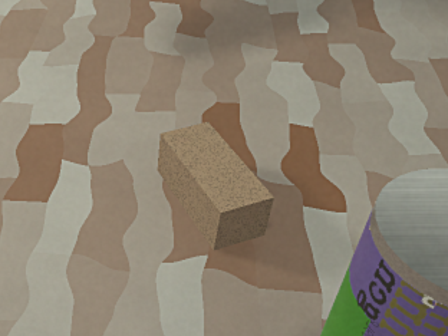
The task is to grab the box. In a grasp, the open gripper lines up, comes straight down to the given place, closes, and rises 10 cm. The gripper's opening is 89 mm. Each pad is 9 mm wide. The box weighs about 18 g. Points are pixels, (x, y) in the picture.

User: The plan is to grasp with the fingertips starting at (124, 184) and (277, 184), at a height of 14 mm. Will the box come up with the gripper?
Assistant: Yes.
